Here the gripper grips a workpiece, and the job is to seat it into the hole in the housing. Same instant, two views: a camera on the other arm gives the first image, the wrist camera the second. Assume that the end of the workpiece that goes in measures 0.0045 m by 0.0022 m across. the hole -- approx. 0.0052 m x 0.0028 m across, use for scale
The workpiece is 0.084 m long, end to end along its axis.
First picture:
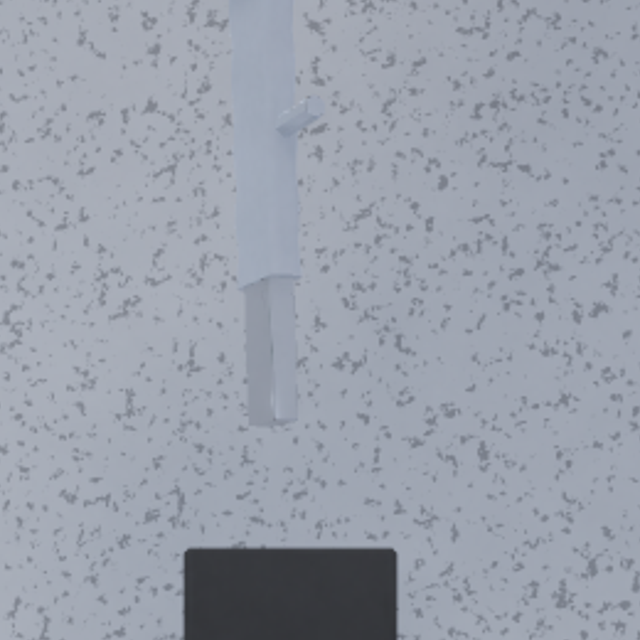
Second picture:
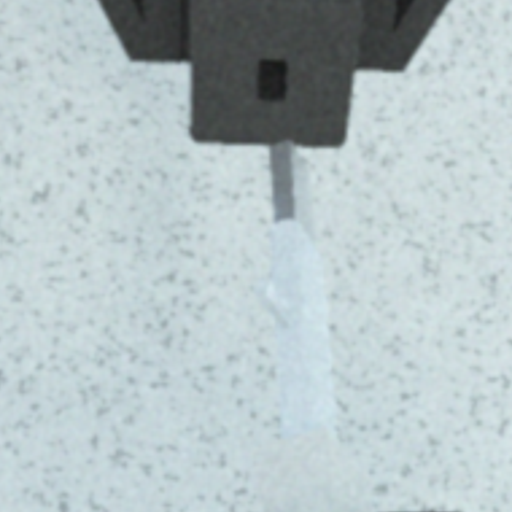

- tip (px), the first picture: x=272, y=423
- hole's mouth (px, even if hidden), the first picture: x=290, y=552
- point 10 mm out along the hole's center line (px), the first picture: x=290, y=424
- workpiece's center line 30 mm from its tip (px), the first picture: x=261, y=28
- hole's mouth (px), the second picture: x=272, y=80
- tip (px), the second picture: x=289, y=158
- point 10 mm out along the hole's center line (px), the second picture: x=274, y=157
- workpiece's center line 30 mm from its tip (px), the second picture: x=309, y=421
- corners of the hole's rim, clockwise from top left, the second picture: x=258, y=58, x=288, y=59, x=285, y=101, x=256, y=100
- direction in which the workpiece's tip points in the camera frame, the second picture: [-0.07, -0.85, 0.52]
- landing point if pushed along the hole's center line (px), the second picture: x=287, y=80
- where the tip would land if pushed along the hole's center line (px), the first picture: x=272, y=552
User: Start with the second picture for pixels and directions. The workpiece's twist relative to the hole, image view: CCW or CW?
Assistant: CCW
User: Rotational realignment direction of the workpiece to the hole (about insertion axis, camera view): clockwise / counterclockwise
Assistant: clockwise
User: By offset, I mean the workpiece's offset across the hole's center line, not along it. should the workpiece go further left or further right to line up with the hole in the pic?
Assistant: further left
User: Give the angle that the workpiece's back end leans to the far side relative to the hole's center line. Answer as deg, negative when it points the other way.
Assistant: -1
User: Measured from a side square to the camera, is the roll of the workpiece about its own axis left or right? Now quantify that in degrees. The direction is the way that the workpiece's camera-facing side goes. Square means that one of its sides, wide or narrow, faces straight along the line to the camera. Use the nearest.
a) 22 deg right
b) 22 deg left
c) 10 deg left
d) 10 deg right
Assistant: b
